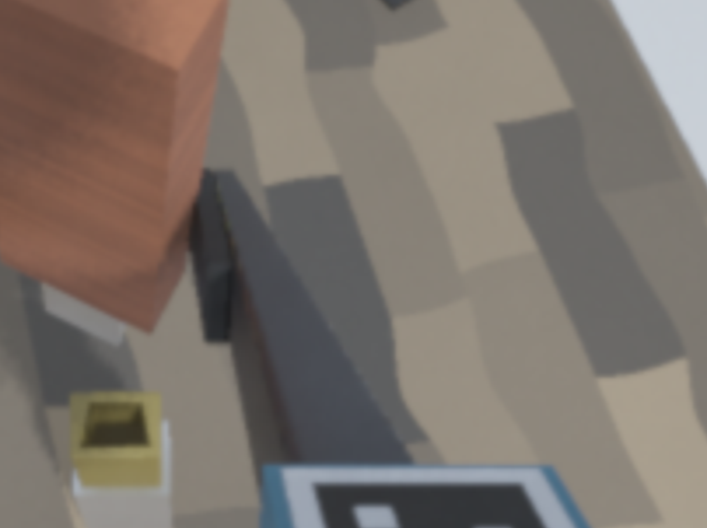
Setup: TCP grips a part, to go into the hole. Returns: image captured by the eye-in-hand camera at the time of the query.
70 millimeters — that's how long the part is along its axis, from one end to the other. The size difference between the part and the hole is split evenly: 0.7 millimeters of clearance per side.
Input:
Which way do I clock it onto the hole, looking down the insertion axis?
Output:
Counterclockwise

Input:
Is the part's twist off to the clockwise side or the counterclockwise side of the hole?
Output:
clockwise

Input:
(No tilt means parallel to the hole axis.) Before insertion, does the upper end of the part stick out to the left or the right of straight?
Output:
right
